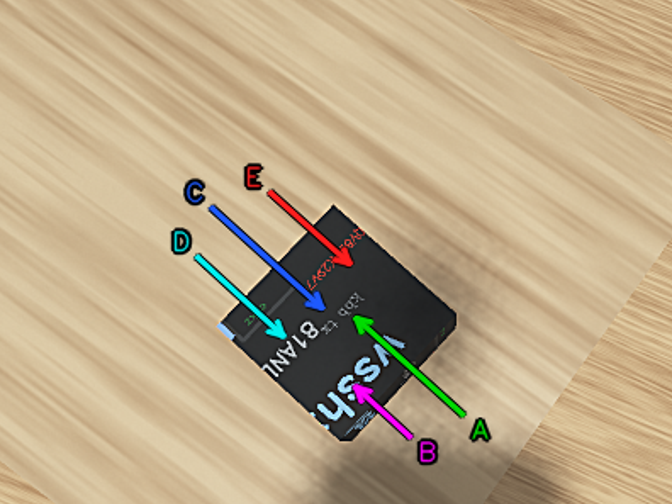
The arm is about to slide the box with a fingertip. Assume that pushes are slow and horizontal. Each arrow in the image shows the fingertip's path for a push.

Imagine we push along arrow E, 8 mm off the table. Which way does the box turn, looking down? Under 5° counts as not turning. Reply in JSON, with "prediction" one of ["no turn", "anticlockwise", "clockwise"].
{"prediction": "clockwise"}
